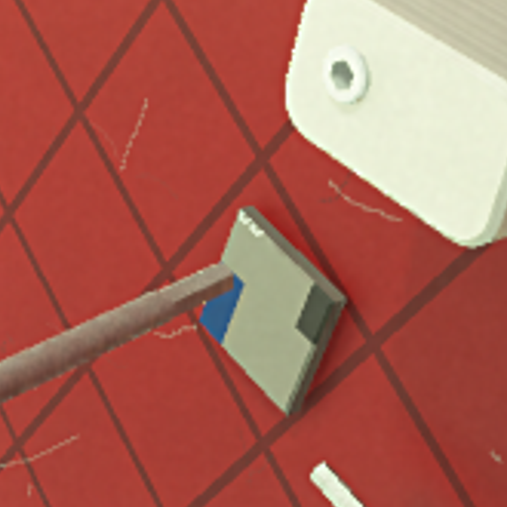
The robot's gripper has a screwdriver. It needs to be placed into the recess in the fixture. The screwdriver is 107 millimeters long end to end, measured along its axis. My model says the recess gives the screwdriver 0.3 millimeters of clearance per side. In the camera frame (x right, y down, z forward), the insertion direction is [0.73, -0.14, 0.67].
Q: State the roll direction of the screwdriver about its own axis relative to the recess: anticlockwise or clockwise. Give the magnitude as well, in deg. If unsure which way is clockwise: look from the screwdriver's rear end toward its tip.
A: Can't tell exactly from this view: probably between 5° anticlockwise and 39° anticlockwise. I'd look again from closer, or from another side.
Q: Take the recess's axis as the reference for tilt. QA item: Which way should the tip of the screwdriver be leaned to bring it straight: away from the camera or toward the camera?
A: The tip should be leaned 6° toward the camera.
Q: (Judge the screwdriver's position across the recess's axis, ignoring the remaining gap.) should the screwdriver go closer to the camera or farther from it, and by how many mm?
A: farther from the camera, 3.2 mm
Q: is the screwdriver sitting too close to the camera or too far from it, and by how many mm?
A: too close to the camera, 3.2 mm
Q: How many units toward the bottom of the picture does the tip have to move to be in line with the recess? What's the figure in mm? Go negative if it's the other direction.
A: -19.5
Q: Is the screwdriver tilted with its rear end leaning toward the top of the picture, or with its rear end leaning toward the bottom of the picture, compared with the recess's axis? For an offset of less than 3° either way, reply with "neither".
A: down
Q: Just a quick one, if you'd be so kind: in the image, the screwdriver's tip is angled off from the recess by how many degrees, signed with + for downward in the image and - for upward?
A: -6°
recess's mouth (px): [341, 75]
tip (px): [223, 276]
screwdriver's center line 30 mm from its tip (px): [18, 374]
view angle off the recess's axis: 45°
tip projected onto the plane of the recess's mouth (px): [397, 225]
